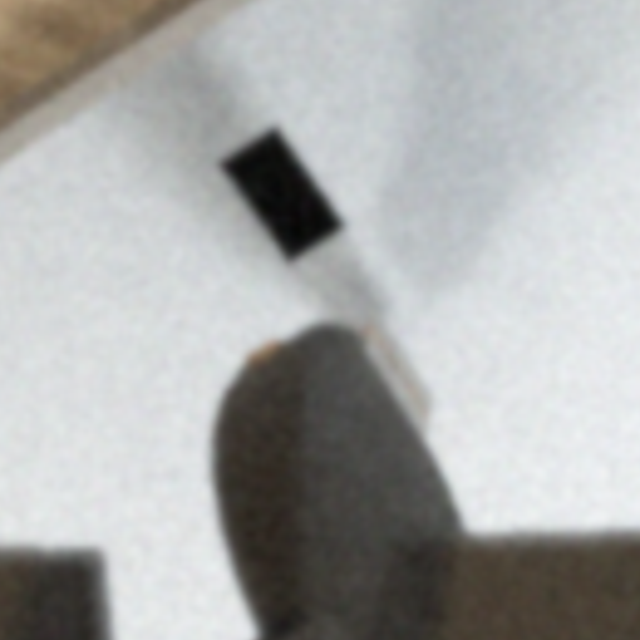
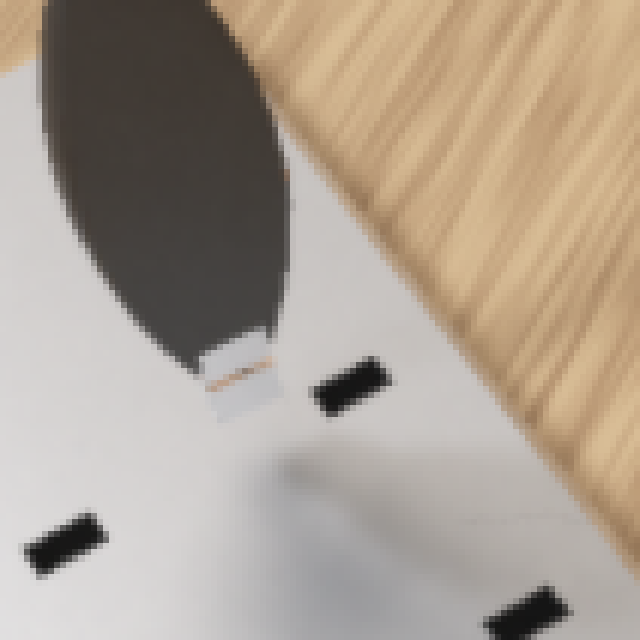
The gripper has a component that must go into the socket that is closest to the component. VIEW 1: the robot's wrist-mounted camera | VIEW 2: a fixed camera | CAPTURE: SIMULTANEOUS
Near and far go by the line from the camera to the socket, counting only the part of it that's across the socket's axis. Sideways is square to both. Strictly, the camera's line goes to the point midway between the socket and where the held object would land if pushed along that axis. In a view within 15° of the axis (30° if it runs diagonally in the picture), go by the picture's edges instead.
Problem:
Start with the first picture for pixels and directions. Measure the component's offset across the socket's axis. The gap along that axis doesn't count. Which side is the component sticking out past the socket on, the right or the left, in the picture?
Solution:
right
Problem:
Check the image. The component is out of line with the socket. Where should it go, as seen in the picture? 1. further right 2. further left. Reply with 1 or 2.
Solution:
2
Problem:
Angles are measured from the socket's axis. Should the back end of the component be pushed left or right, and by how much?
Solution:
Right, 2.3°
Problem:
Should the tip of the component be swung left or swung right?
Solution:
It should be swung left.
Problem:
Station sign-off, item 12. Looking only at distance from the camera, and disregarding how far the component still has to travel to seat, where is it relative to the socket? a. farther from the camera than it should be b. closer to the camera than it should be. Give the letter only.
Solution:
a
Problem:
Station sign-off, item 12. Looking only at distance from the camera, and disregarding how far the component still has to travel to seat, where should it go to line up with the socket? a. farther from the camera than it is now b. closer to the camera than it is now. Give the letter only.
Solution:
b
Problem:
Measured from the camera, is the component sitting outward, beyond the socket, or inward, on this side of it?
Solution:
Outward
